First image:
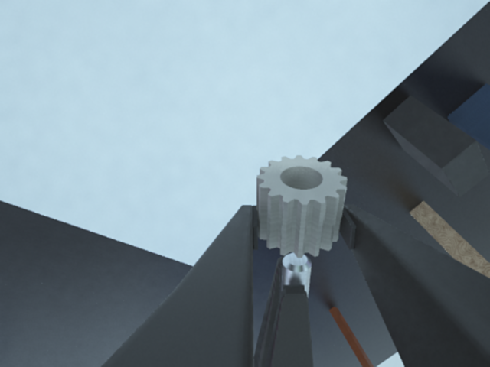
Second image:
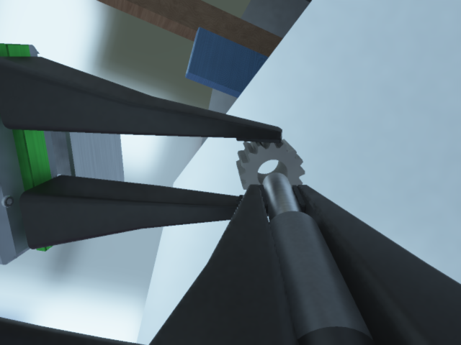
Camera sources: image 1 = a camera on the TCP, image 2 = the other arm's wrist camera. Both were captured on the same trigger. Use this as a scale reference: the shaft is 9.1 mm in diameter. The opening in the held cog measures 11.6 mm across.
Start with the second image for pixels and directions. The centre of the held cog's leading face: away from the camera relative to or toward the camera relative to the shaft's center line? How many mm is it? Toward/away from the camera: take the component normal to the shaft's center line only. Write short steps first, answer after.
The second image: leading end at (272, 174), shaft at (275, 183)
The first image: leading end at (297, 228), shaft at (297, 258)
Let g be the gap along the axis, d the offset away from the second image's camera, and s the offset to the right in the second image
s ≈ 0.1 mm
In the second image it looks 3.6 mm out along the axis: 0.37 g - 0.93 d = 3.6
In the first image it looks 8.9 mm out along the axis: 0.76 g + 0.11 d + 0.65 s = 8.9
Solving: g = 11.5 mm, d = 0.7 mm
=> away, 0.7 mm
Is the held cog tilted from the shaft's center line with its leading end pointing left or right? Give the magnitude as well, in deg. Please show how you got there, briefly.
Leading end at (272, 174)
10 mm back along its center line: (268, 166)
If it were straight, that would be at (270, 166)
The difference has a component of 1.9 px left
At about 2.51 px/mm, that's 1.9 / 2.51 = 0.8 mm
Its tail end leans asin(0.8 / 10) = 5° that way, so its leading end points right
=> right, 5°
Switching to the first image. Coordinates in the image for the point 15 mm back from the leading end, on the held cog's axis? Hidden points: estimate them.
(300, 187)
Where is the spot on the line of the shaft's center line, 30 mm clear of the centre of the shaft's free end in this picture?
(303, 175)
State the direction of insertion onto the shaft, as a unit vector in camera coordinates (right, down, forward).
[0.01, 0.87, 0.50]
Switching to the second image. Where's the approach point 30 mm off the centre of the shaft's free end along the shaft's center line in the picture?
(267, 159)
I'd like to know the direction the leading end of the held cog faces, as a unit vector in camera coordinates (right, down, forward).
[0.07, 0.31, -0.95]
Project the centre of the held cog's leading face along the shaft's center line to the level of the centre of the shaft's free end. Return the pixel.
(276, 185)
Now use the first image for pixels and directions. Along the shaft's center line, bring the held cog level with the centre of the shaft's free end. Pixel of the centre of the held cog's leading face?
(295, 258)
